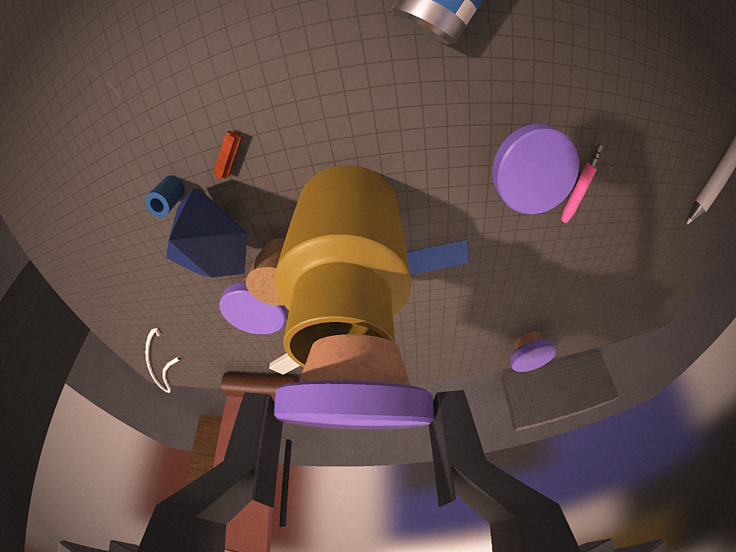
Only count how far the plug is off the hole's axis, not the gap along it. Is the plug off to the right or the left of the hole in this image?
The right
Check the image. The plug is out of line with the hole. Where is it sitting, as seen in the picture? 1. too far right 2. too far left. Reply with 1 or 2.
1
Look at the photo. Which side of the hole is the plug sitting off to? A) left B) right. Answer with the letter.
B
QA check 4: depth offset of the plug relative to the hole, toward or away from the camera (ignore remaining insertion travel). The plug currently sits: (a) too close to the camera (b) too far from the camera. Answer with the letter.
a
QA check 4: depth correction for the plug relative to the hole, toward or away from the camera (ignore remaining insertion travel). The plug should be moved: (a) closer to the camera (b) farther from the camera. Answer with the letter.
b
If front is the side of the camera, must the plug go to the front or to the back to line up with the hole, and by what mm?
To the back, 6.8 mm.
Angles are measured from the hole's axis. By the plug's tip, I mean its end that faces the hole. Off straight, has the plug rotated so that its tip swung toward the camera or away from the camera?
Toward the camera
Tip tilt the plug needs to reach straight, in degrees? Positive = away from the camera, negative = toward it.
+13°
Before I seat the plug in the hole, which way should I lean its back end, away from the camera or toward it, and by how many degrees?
Toward the camera, by 13 degrees.
